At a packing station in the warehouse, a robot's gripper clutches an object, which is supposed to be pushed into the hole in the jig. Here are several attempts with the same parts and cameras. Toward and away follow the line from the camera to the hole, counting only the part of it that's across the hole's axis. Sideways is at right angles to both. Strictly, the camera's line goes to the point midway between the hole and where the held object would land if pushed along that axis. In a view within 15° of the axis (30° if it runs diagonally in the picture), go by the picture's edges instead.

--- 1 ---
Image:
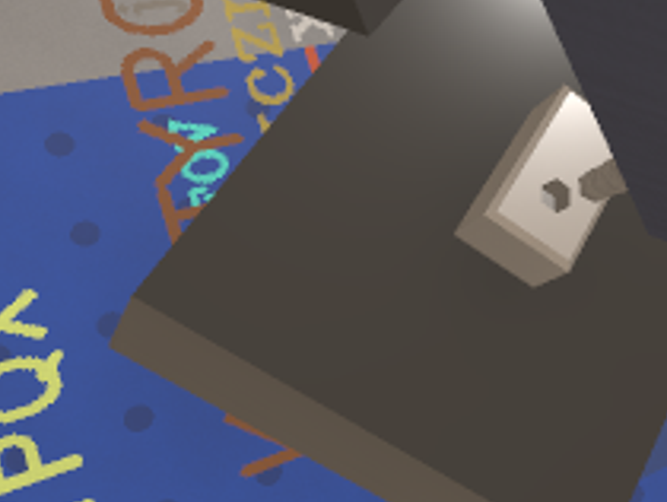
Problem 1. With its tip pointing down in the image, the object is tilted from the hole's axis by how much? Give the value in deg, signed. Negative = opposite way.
-2

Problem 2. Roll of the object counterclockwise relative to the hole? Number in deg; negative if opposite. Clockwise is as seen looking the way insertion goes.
7
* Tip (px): (592, 186)

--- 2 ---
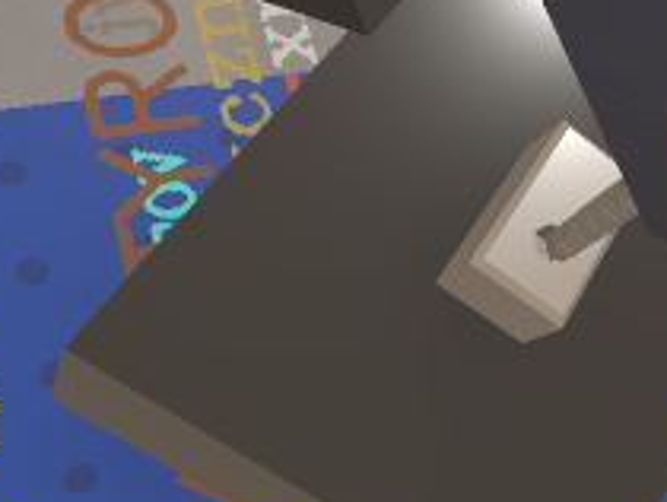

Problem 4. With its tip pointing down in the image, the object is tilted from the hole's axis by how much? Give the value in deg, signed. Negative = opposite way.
5

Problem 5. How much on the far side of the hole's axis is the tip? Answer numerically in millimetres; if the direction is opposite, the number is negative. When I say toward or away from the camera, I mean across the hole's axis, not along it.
0.6

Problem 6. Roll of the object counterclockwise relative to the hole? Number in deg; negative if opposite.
0
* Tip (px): (558, 246)

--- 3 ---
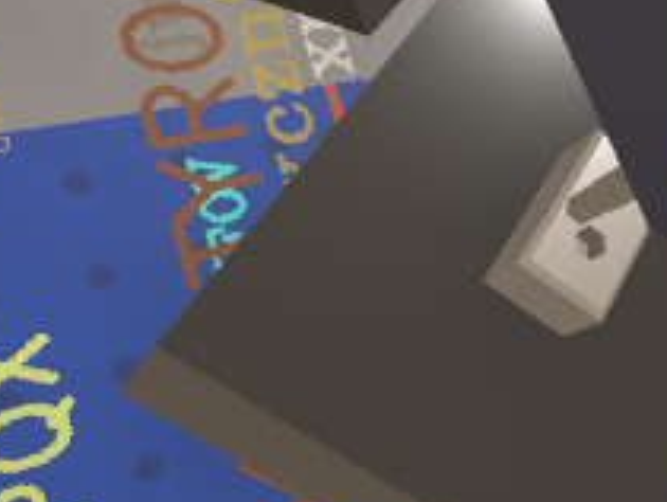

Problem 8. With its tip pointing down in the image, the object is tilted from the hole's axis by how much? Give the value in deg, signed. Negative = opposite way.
0

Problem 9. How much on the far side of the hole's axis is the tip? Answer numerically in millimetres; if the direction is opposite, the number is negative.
-3.6

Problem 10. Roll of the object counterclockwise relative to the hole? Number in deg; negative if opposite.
-1
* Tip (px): (580, 209)

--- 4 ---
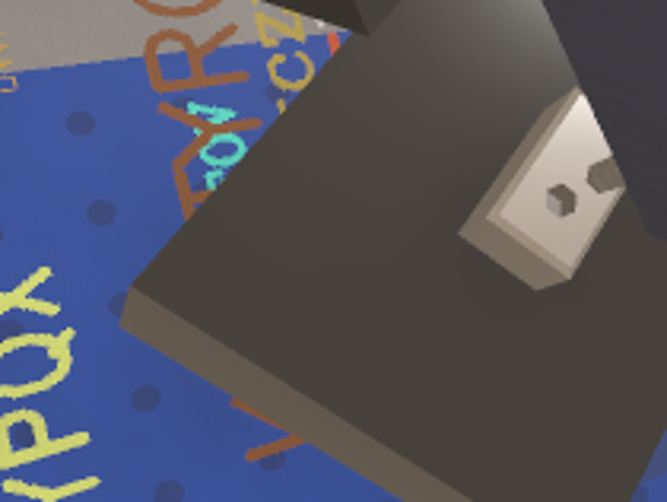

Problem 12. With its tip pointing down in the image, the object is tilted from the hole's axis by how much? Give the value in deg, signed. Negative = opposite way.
-2

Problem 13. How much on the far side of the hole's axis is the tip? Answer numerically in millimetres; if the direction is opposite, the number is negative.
3.6

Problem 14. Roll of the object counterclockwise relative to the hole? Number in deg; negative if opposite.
-9
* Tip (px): (600, 178)

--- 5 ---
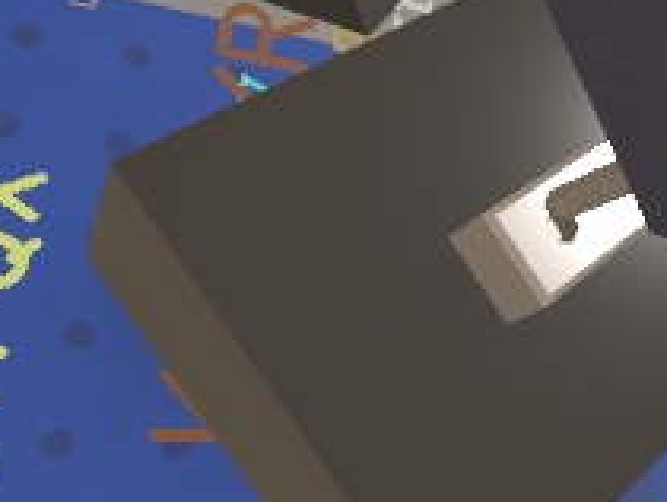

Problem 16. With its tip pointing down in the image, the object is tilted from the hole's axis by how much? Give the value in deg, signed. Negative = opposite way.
-4

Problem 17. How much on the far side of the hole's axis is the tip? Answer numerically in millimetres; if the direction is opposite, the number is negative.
-0.7

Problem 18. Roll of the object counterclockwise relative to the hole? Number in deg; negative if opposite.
2
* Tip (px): (558, 205)

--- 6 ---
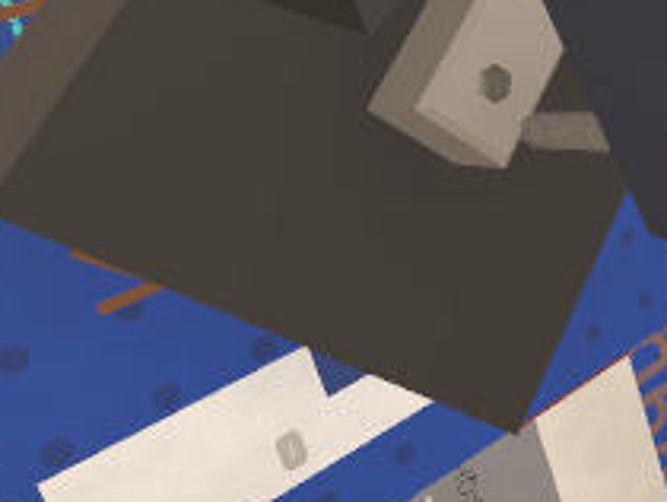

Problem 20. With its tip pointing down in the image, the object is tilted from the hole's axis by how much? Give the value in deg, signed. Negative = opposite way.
0

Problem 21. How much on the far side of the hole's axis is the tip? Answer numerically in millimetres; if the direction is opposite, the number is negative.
7.0

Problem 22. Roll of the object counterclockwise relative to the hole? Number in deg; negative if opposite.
0
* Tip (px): (532, 129)

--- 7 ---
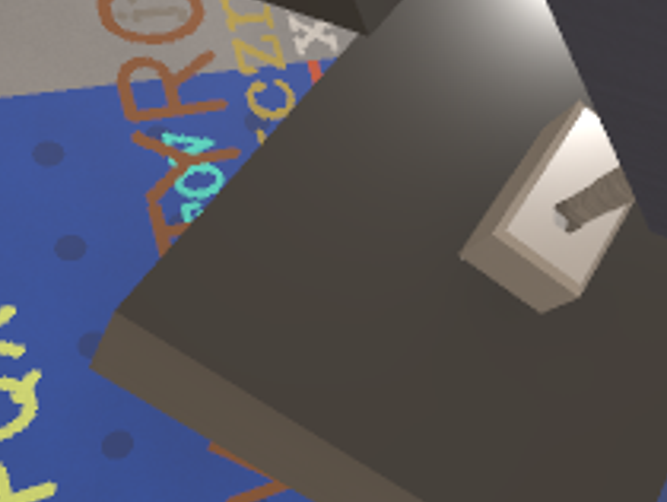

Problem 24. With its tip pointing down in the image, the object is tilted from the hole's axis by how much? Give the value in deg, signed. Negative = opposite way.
0

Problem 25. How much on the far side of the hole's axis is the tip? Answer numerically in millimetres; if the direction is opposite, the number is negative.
0.0

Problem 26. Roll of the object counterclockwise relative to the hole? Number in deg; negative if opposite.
0
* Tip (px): (580, 209)

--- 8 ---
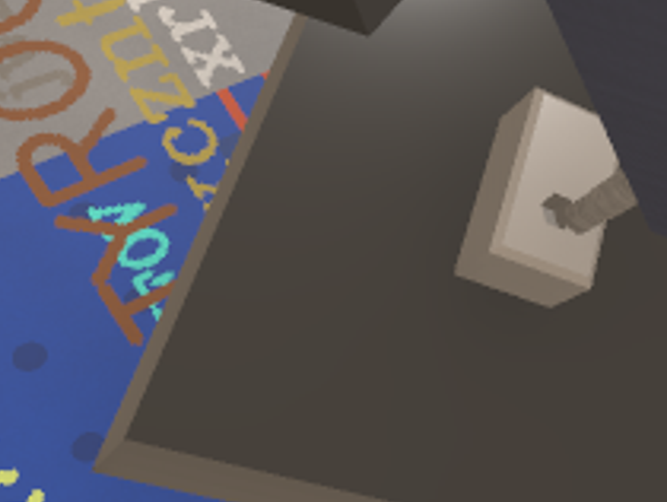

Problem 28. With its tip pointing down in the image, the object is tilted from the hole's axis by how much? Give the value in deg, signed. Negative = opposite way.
1

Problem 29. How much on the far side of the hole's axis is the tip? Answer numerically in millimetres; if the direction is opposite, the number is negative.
2.2

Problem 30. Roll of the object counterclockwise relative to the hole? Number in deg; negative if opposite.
-16
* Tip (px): (577, 219)
